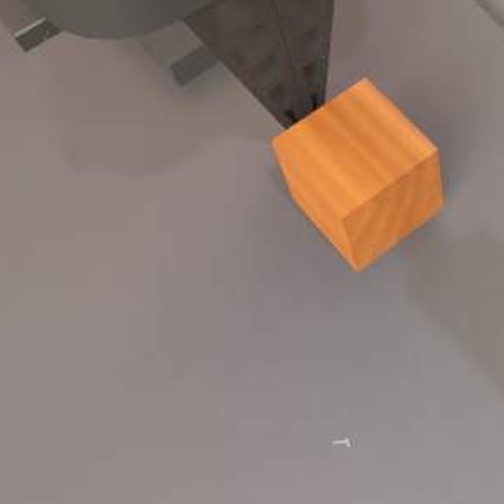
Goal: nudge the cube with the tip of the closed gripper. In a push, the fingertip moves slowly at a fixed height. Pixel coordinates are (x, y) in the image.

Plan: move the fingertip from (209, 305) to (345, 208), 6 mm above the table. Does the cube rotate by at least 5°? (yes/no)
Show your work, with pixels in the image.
In the image, it goes mostly right.
The center of mass is at (361, 175). Projected to the push's height, it's at (365, 194).
The push's line passes through the center of mass.
Pushing right, through the center of mass, slides it with almost no turn.
Answer: no
